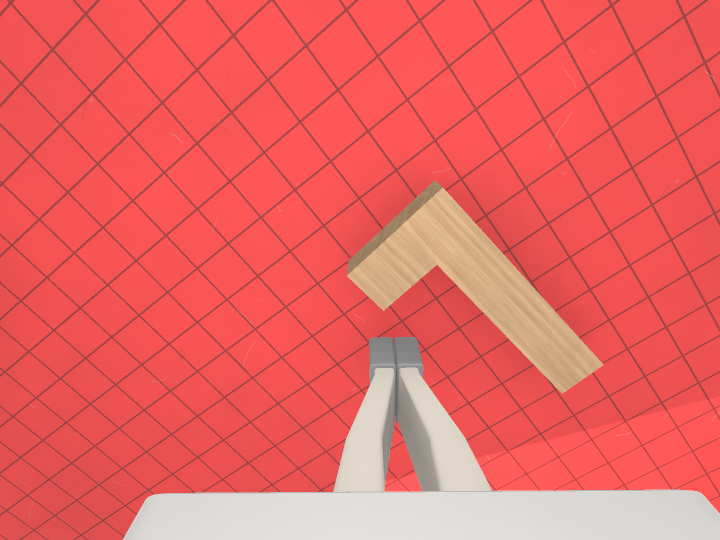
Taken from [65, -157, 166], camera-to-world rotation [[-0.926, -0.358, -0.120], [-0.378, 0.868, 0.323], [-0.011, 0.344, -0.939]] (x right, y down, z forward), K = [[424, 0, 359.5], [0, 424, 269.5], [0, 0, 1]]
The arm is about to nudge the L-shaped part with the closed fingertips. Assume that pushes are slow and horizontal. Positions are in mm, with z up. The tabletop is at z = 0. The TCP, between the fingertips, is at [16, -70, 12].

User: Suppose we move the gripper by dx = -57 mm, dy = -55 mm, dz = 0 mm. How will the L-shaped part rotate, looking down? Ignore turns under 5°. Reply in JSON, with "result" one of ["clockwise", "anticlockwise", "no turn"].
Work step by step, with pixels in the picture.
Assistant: The push goes from [392, 364] to [581, 300].
In the picture, it goes mostly right.
The center of mass is at [477, 284].
The push's line passes below the center of mass.
Pushing right, below the center of mass, turns it counterclockwise.
Answer: {"result": "anticlockwise"}

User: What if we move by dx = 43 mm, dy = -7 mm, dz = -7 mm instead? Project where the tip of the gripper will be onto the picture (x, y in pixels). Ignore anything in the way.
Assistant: [304, 308]

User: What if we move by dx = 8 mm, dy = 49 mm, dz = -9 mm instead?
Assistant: [335, 431]

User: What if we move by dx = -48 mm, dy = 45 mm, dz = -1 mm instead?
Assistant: [448, 472]

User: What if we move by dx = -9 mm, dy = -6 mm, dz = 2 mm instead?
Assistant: [419, 364]

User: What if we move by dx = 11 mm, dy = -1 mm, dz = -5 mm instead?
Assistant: [368, 347]

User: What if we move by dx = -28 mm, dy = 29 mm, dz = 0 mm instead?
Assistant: [424, 435]
